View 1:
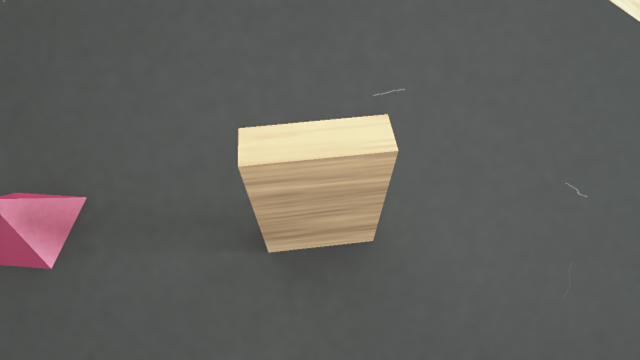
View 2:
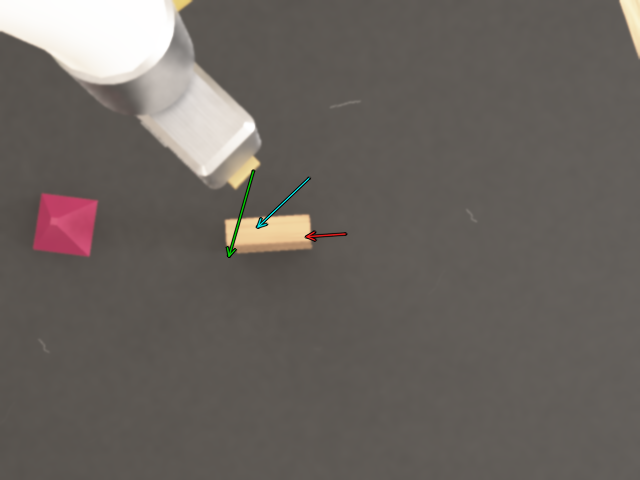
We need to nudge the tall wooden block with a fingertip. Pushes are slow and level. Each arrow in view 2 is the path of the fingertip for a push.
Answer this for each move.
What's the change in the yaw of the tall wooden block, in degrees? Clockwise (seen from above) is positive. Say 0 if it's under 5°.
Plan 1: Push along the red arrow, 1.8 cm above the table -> 0
